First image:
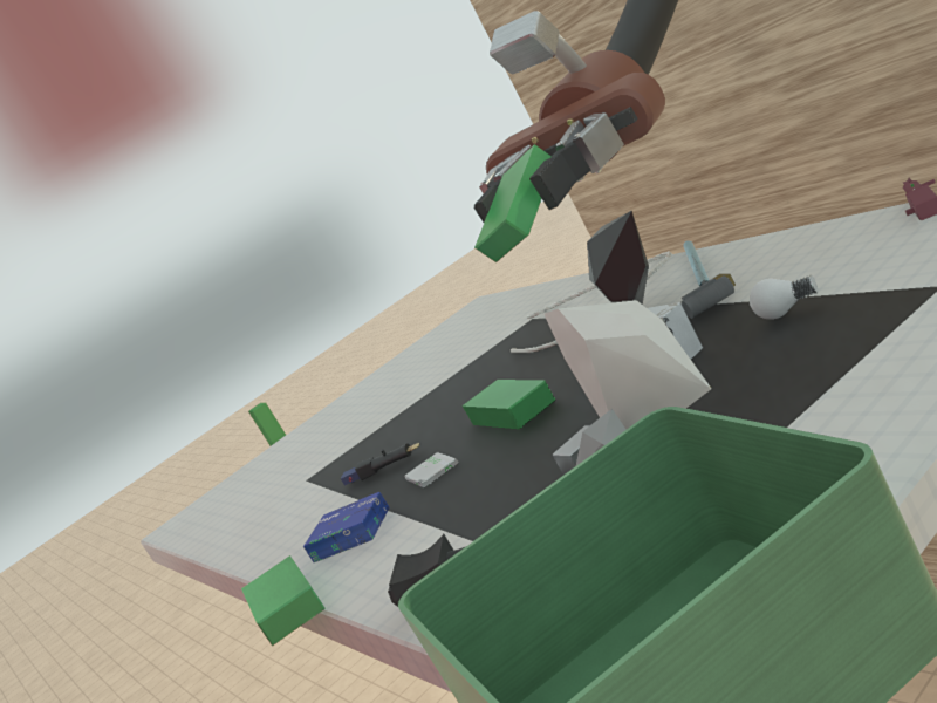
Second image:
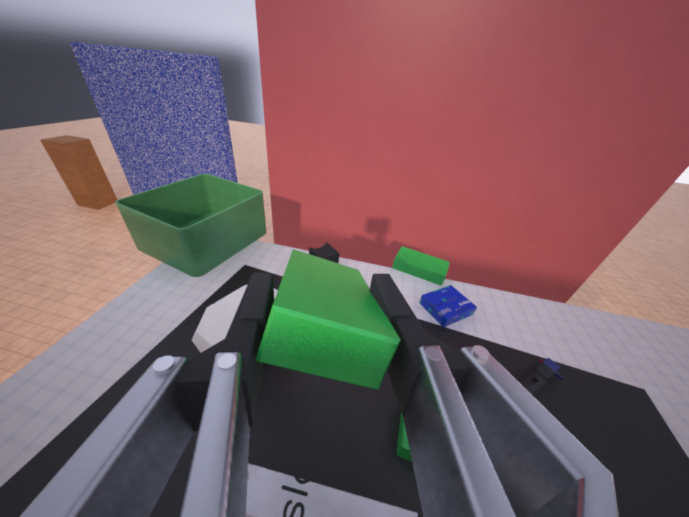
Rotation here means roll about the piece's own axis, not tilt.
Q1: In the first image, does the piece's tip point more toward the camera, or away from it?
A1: toward
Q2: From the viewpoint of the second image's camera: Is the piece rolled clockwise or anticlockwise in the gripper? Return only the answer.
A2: clockwise
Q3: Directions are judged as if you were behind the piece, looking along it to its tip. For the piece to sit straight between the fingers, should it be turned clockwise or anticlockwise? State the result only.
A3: anticlockwise
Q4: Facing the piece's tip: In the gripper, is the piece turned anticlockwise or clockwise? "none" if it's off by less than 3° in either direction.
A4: anticlockwise
